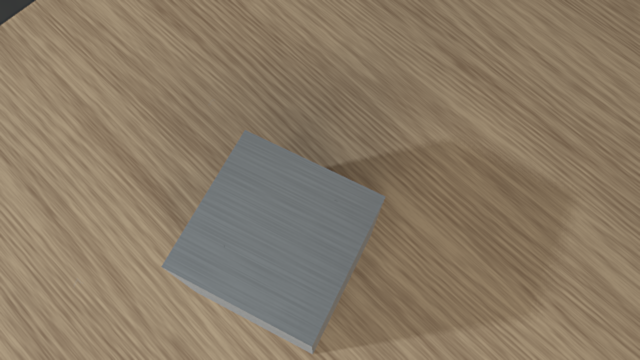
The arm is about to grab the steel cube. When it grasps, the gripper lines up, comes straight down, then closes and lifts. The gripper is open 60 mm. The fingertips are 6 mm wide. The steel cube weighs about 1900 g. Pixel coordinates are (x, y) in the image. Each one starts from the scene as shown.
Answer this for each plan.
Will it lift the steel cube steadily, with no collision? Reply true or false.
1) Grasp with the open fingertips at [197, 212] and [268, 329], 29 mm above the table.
false
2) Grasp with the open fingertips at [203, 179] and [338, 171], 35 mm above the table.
false
